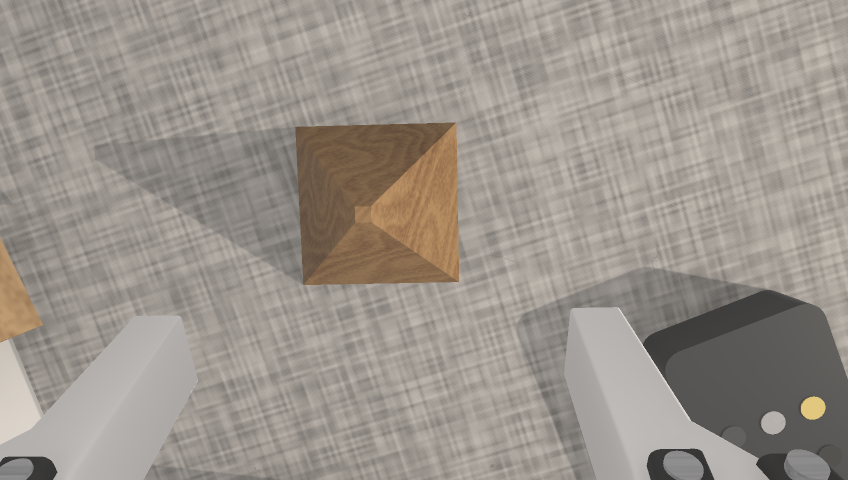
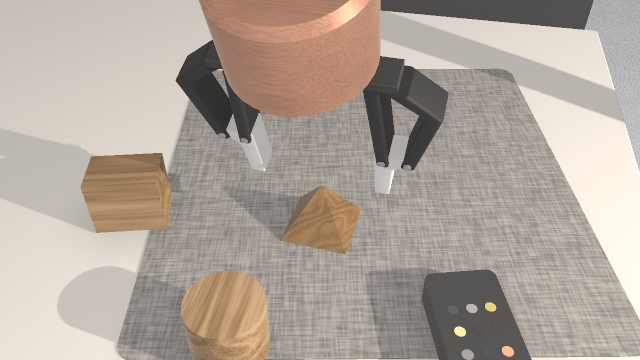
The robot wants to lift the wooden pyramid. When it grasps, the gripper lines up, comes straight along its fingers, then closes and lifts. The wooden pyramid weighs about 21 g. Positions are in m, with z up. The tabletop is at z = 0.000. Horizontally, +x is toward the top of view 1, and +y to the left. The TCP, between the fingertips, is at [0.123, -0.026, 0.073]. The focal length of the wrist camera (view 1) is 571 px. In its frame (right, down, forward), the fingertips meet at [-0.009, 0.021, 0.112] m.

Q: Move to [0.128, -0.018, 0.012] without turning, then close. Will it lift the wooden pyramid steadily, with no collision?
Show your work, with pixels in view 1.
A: Open fingertips: [249, 268] and [494, 263]
Their height above the table: 0.012 m
Way in: clear.
The fingers overlap it by 0.006 m from their tips.
They meet a corner or a slope.
That's too steep for friction to hold.
Answer: No.
